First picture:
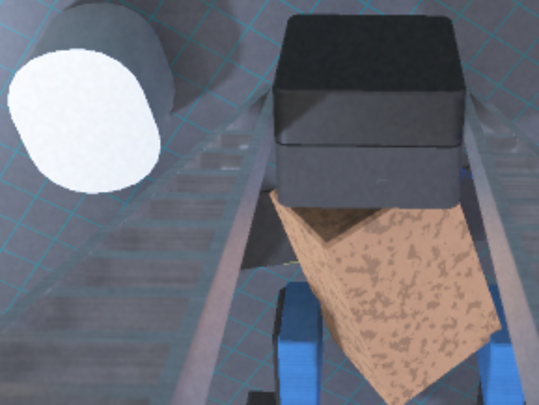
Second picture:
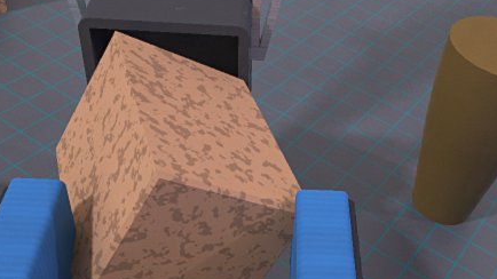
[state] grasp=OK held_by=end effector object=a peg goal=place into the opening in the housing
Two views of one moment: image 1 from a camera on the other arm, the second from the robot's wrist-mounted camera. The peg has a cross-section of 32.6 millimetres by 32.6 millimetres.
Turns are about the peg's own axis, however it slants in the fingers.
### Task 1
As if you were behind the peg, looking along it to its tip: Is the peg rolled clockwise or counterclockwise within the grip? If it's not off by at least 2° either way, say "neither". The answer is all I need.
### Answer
Clockwise
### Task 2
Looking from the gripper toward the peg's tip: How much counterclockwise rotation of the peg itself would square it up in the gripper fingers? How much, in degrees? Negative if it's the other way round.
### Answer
30
